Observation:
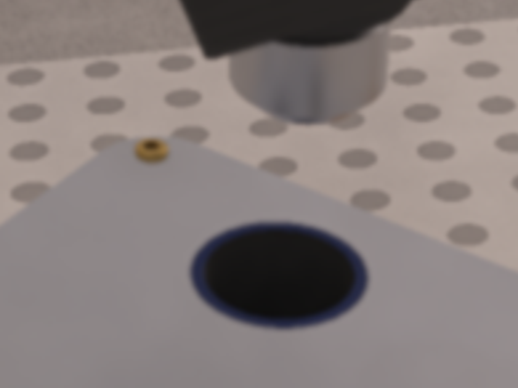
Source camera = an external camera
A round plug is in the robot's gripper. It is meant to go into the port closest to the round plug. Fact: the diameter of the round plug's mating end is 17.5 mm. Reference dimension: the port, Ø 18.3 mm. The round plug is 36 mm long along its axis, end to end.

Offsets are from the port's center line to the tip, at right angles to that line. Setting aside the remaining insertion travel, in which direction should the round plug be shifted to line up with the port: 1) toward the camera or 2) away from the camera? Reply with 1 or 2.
2
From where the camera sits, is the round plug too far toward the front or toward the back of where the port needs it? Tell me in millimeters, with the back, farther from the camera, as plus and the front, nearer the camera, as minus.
-2.3 mm
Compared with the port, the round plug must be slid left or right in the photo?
Left
